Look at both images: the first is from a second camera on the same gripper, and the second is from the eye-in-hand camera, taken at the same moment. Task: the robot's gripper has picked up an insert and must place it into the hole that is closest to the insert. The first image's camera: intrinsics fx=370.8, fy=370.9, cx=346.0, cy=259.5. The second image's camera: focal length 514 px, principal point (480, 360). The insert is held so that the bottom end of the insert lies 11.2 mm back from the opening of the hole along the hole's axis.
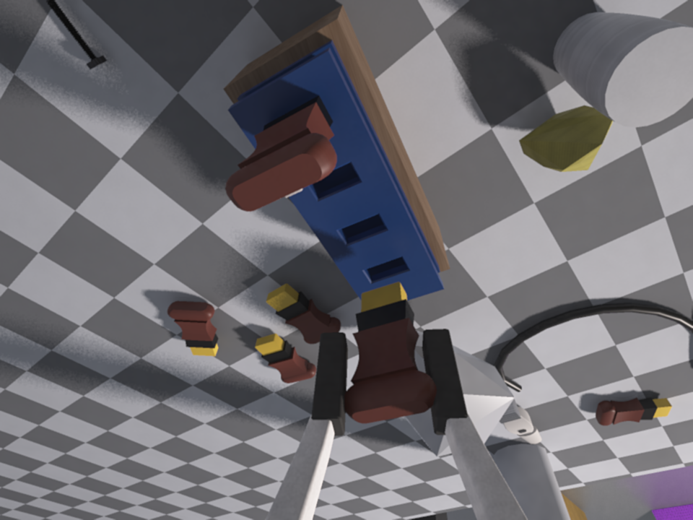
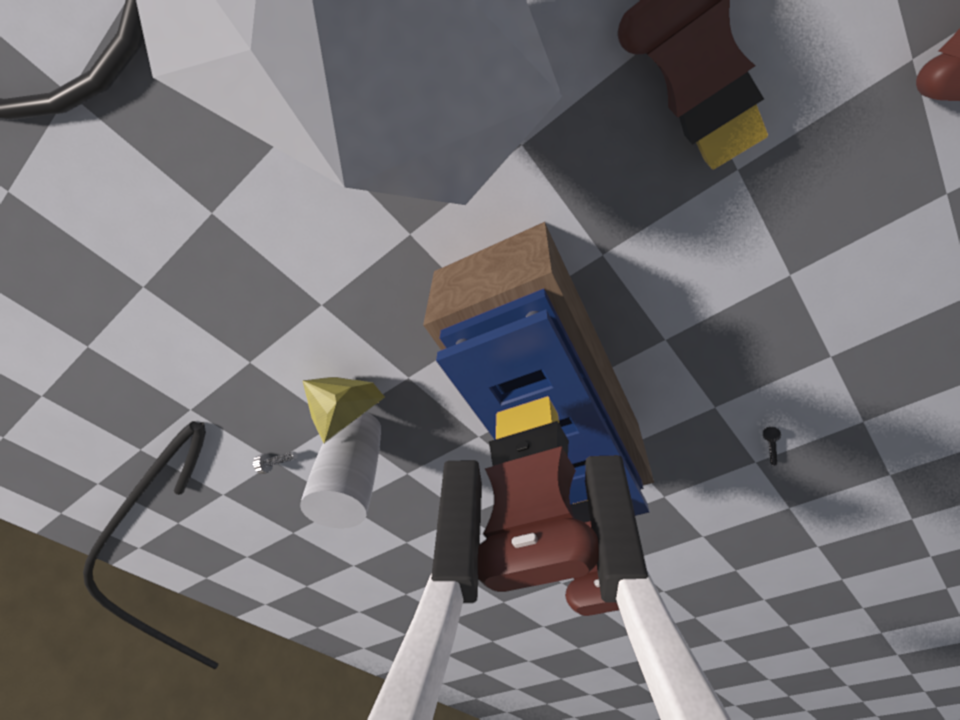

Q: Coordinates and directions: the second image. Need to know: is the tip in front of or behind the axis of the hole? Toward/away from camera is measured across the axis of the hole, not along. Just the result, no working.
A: In front

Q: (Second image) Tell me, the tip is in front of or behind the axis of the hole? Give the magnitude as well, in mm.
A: In front, 1.3 mm

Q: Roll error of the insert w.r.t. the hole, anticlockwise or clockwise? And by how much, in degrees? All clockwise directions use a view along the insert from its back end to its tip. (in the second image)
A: Clockwise, 1°

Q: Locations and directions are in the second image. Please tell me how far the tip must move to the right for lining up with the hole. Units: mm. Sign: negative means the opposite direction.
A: -1.4

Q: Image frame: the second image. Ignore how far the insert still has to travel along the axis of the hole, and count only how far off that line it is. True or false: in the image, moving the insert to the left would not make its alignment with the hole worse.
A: True

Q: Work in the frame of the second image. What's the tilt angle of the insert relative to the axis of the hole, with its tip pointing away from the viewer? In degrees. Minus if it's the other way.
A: 0

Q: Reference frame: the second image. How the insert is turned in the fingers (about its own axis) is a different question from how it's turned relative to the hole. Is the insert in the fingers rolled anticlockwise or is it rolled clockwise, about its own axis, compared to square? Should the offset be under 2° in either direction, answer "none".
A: Anticlockwise

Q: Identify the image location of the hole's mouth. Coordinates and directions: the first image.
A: (386, 270)

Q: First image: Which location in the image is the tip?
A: (383, 292)

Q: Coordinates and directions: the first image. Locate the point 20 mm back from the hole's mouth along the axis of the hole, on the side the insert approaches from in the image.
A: (388, 307)

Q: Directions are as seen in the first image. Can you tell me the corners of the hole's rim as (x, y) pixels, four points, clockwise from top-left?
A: (363, 270), (401, 257), (408, 270), (371, 282)

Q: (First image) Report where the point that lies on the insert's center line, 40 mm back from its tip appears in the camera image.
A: (388, 388)

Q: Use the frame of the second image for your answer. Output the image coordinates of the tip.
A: (526, 412)

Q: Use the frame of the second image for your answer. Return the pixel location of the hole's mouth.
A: (520, 387)

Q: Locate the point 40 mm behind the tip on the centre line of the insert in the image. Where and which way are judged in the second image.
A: (533, 543)

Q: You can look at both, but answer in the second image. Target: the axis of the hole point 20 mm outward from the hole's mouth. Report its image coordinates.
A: (522, 439)

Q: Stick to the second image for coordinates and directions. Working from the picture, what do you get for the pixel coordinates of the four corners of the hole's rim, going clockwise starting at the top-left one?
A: (491, 388), (541, 370), (551, 387), (501, 403)

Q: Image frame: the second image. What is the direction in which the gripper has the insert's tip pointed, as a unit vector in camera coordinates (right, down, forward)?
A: [0.03, -0.65, 0.76]

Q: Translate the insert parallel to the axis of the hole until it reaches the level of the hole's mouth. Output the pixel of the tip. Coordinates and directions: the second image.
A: (525, 384)

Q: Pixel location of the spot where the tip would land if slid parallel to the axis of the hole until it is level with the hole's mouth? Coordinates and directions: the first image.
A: (382, 272)

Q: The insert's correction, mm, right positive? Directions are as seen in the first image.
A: 1.5 mm

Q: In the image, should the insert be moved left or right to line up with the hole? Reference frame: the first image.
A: Right
